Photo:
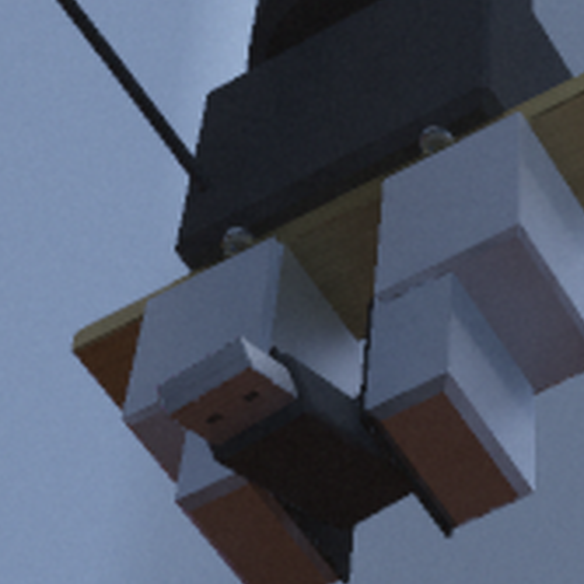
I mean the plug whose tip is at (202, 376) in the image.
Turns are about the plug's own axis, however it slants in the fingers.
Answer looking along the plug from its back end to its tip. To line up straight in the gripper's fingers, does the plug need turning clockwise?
no
